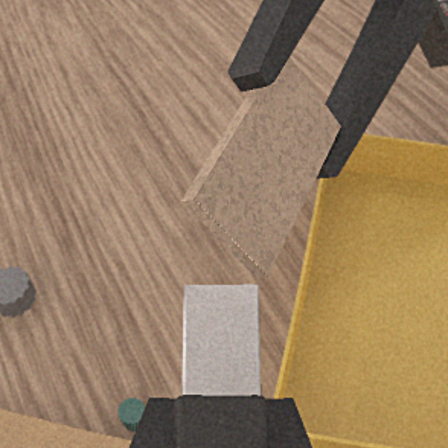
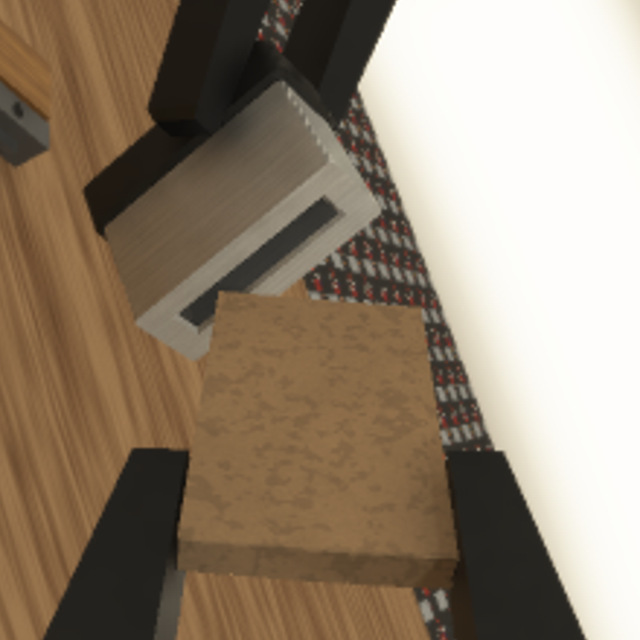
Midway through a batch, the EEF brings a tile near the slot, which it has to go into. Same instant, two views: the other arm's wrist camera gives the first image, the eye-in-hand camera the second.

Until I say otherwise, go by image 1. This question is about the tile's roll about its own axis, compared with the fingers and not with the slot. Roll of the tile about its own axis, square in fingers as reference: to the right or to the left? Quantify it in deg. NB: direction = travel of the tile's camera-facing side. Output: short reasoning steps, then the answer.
Across its tip, its midline runs from [187, 200] to [260, 276]
Square in the fingers, that would run from [190, 199] to [257, 276]
So it's rolled about 5° to the left
Final answer: Left, 5 degrees
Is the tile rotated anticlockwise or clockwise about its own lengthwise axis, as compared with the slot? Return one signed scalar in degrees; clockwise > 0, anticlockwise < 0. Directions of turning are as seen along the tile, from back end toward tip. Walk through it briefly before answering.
Across its tip, its midline runs from [187, 200] to [260, 276]
Matched to the slot, that would run from [227, 207] to [224, 268]
So it's rolled about 43° clockwise
Final answer: 43
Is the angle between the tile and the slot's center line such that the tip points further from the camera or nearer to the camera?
Nearer
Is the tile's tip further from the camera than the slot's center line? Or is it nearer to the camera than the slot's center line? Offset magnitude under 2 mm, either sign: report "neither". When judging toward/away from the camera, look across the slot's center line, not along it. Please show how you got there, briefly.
Image 1: tip at [226, 240], slot at [221, 312]
Image 2: tip at [319, 313], slot at [259, 266]
Let g be the gap along the axis, d the offset away from image 1's camera, and s the offset to the right in image 1
s ≈ 1.2 mm
In image 1 it looks 18.1 mm out along the axis: 0.96 g - 0.29 d = 18.1
In image 2 it looks 5.2 mm across the axis (right is positive): -0.95 d - 0.32 s = 5.2
Solving: g = 17.1 mm, d = -5.9 mm
Final answer: Nearer
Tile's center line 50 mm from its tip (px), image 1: [298, 107]
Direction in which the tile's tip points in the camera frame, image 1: [-0.45, 0.79, -0.41]
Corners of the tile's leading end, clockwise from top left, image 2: [219, 290], [421, 306], [417, 334], [217, 318]
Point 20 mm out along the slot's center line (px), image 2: [300, 352]
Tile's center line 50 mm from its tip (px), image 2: [317, 521]
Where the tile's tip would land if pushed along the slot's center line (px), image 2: [282, 241]
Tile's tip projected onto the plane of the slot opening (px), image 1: [226, 305]
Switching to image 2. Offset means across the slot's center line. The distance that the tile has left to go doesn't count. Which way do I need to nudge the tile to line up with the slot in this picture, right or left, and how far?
Left, 5.2 mm
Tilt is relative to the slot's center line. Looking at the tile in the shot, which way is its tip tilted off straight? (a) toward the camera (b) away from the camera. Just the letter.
b
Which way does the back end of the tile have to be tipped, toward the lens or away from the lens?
Away from the lens
